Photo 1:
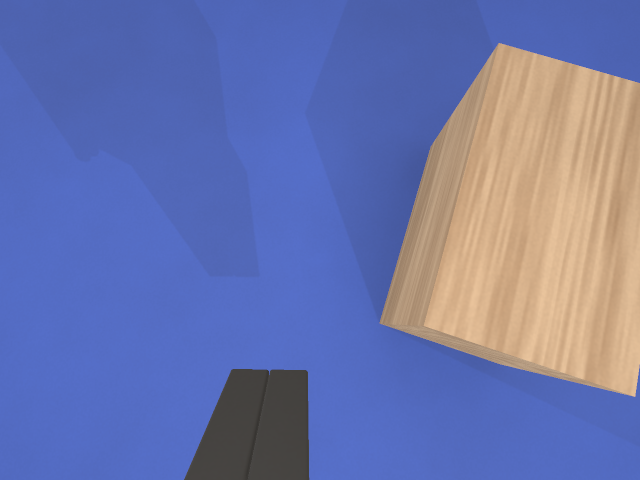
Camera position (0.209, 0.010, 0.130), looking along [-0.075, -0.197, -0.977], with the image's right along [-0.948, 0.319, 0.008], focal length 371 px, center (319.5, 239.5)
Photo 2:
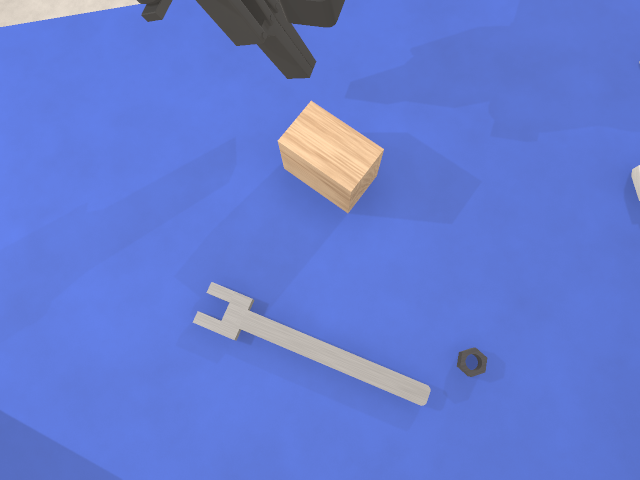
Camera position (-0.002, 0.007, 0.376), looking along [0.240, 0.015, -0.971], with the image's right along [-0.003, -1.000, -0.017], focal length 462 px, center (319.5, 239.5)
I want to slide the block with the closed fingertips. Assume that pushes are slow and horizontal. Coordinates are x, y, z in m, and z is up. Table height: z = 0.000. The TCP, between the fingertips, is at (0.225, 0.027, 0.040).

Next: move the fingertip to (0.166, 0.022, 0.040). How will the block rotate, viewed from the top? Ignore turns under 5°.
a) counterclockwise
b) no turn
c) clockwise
a
